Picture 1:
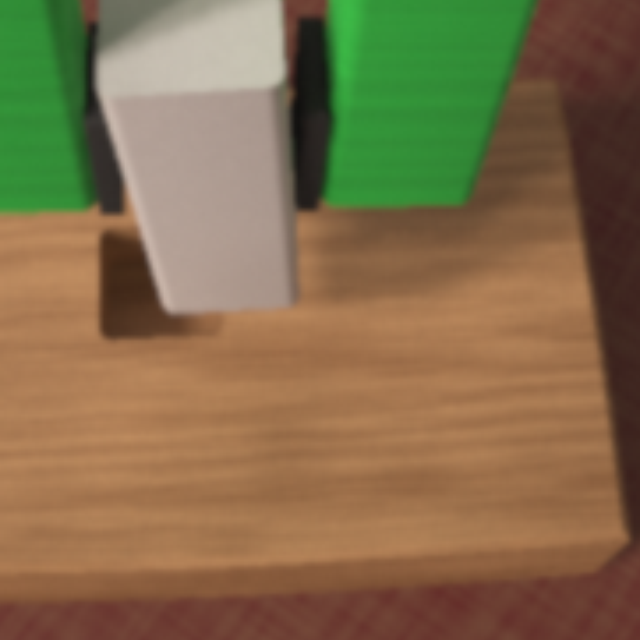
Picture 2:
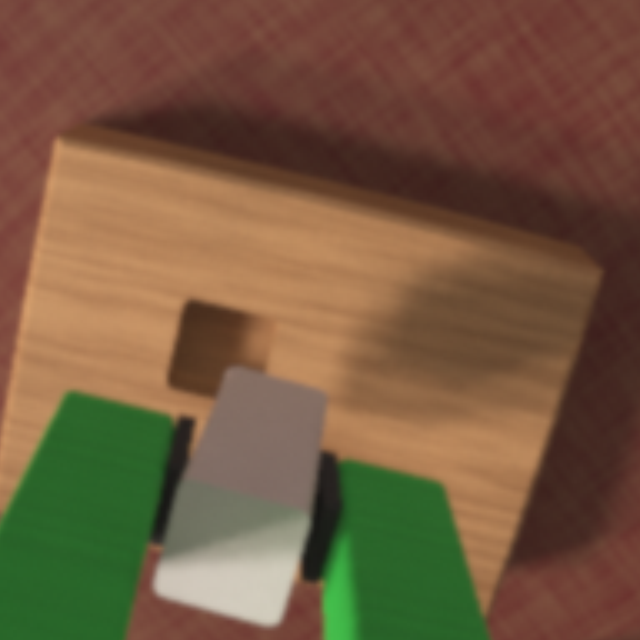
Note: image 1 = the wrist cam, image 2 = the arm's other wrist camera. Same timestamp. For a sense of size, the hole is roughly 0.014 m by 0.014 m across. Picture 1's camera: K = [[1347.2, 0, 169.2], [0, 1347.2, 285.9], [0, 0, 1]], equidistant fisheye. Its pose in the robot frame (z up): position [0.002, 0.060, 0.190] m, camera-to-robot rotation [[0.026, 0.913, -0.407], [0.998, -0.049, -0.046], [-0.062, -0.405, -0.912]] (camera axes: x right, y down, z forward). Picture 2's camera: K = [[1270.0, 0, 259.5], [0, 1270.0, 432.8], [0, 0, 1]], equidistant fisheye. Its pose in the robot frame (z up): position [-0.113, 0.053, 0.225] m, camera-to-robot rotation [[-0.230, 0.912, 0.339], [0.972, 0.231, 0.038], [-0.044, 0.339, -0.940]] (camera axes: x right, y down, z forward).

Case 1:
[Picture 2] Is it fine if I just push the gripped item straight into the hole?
No. Tilt the gripped item's back end 3° right, pivoting on its tip. Move the gripped item 7.9 mm left and 4.0 mm towards the camera. Then slide it straight in.

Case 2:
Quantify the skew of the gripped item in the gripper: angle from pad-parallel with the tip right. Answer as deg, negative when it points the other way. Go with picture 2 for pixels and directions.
5
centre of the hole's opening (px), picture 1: (160, 280)
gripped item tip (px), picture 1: (230, 248)
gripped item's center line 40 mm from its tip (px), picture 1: (190, 23)
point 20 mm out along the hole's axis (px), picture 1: (146, 199)
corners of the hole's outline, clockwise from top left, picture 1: (98, 228), (219, 222), (224, 335), (99, 341)
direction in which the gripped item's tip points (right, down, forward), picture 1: [0.11, 0.40, 0.91]
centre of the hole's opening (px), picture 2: (221, 354)
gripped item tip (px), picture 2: (266, 425)
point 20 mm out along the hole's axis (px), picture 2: (210, 397)
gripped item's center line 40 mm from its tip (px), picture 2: (231, 549)
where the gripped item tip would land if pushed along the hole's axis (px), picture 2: (270, 390)
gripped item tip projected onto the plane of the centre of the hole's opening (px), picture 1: (233, 306)

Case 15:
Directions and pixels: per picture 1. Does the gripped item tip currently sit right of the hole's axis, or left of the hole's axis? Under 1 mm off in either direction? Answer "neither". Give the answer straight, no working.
right

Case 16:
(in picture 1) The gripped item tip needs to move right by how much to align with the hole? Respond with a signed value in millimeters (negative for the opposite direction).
-7.9

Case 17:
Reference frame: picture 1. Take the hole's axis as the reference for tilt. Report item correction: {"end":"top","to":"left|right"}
{"end":"top","to":"right"}

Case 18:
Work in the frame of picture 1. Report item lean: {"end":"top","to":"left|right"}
{"end":"top","to":"left"}
